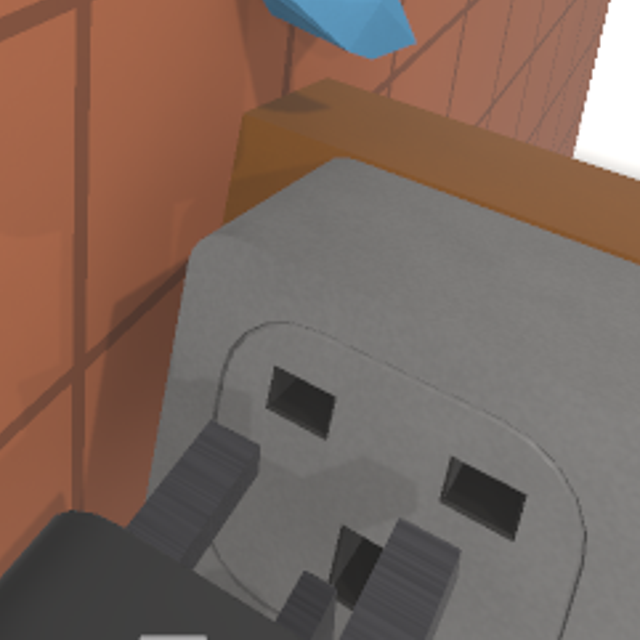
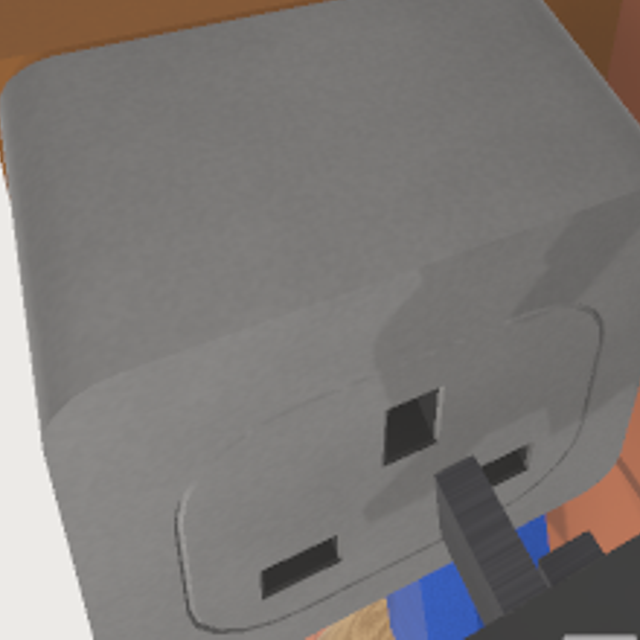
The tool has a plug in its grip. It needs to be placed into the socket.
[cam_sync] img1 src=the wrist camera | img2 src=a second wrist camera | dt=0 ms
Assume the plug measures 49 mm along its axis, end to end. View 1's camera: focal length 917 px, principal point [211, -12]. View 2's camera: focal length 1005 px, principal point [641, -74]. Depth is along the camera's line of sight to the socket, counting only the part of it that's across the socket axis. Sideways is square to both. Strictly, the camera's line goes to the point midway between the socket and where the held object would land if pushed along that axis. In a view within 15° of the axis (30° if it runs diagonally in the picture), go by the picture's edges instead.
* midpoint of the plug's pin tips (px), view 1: [323, 553]
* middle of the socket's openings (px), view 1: [369, 518]
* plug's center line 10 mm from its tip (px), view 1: [278, 634]
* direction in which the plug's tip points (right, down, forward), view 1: [0.54, -0.32, 0.78]
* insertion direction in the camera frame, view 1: [0.52, -0.09, 0.85]
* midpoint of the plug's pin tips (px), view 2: [460, 545]
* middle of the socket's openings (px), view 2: [409, 468]
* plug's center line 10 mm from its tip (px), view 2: [504, 634]
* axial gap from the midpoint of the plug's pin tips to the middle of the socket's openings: 9.0 mm
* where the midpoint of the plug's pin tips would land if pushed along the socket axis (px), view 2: [426, 463]
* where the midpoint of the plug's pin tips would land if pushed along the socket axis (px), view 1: [355, 505]
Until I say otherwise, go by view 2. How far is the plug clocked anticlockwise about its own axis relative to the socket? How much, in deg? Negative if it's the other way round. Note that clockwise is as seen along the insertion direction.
+3
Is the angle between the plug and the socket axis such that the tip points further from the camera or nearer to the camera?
further
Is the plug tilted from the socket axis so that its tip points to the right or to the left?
left
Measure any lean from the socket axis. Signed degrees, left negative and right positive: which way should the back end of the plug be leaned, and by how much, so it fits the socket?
-3°
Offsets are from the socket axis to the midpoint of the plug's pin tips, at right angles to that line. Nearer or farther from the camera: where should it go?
nearer
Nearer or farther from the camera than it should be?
farther
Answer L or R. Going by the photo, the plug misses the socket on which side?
R
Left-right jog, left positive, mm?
1.6 mm
